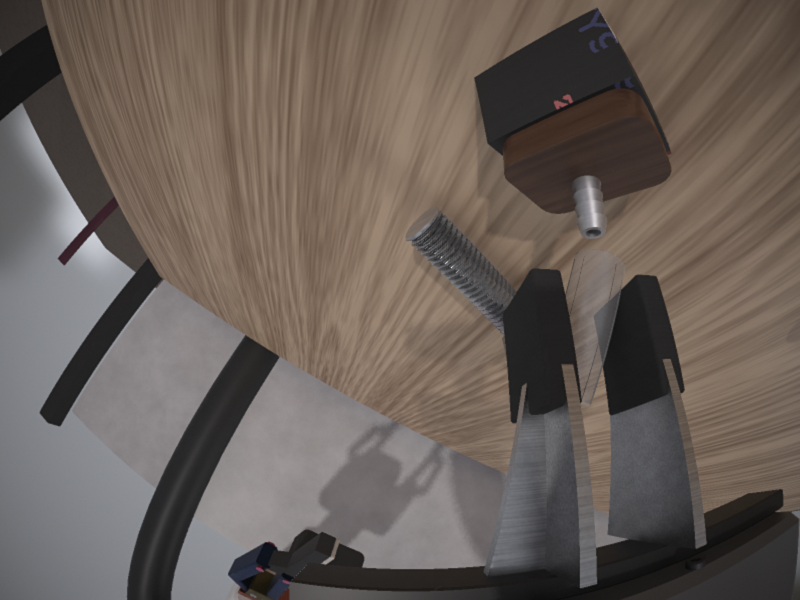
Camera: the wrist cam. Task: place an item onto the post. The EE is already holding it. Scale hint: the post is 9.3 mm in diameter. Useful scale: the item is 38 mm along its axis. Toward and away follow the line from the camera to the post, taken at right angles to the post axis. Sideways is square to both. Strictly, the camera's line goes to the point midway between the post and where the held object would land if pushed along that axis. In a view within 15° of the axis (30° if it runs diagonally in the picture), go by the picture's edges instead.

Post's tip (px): [593, 233]
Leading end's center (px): [600, 262]
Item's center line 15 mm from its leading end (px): [588, 312]
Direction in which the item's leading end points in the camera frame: [0.38, -0.91, 0.18]
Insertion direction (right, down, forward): [0.10, -0.96, 0.28]
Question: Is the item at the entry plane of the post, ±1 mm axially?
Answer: No
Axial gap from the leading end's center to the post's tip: 0.8 cm
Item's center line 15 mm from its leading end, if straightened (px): [603, 315]
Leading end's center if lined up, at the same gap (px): [596, 260]
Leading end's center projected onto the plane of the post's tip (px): [596, 234]
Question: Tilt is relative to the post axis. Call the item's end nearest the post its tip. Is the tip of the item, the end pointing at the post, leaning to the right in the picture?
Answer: Yes
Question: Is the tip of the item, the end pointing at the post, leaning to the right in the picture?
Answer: Yes
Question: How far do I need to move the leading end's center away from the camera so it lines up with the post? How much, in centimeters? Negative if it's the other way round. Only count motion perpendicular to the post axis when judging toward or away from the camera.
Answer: -0.1
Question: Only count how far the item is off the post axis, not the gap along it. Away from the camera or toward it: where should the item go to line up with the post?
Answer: Toward it
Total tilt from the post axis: 17°
